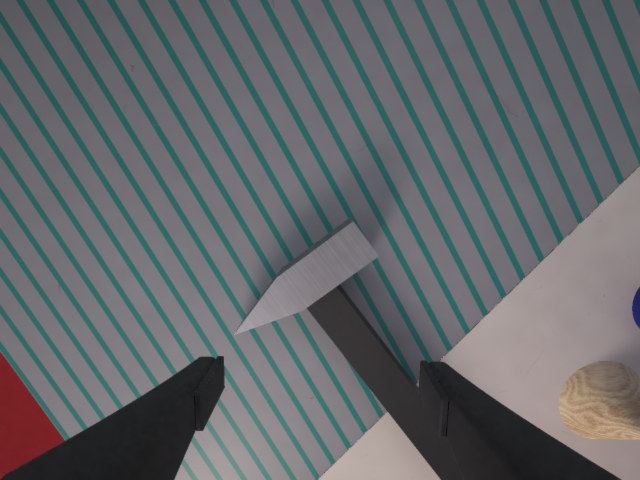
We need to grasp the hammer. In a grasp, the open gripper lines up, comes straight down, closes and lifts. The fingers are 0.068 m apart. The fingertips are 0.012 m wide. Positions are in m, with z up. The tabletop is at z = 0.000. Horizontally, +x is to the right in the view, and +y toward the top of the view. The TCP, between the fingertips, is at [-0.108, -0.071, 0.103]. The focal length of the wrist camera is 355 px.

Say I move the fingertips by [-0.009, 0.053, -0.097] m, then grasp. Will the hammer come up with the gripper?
No.
